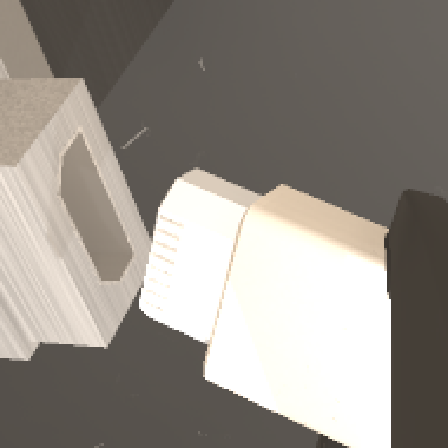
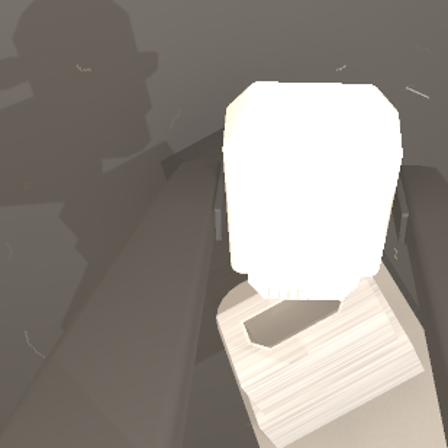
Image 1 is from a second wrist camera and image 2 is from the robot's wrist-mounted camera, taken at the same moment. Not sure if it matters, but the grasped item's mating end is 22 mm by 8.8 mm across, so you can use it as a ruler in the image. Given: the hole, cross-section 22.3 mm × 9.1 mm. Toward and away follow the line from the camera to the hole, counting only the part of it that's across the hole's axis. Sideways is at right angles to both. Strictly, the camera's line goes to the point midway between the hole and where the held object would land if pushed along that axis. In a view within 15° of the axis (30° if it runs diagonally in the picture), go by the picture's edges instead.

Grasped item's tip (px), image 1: (163, 247)
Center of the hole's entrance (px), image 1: (95, 217)
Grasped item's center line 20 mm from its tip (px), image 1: (292, 304)
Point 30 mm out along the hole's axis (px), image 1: (299, 223)
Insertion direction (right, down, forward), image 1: [-0.95, -0.06, 0.31]
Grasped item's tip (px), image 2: (302, 280)
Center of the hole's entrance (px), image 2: (296, 313)
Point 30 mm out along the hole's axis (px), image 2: (242, 229)
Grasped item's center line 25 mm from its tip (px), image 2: (307, 206)
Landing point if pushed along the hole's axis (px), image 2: (317, 304)
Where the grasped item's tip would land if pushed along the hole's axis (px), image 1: (105, 244)
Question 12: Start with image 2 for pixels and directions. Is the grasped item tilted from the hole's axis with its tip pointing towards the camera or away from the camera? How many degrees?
Away, 13°
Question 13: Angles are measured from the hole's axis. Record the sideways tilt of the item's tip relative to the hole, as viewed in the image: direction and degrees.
Left, 17°
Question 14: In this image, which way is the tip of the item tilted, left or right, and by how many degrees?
Left, 17 degrees
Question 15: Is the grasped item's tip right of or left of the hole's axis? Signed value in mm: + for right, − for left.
5
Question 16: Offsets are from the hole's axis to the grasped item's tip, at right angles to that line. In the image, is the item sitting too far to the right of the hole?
Yes
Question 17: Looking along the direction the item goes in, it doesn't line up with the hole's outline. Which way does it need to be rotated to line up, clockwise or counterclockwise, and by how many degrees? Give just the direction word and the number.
counterclockwise 22
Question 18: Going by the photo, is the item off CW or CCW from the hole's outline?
It's off 22° CW.
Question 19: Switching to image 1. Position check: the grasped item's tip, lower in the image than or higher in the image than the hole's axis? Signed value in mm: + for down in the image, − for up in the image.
4
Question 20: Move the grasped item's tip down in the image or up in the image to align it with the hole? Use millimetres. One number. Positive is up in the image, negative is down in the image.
4
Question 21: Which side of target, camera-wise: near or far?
Far.
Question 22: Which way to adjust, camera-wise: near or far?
Near.
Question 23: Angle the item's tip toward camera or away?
away
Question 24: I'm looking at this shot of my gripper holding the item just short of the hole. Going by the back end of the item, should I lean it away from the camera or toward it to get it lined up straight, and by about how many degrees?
Toward the camera, 4°
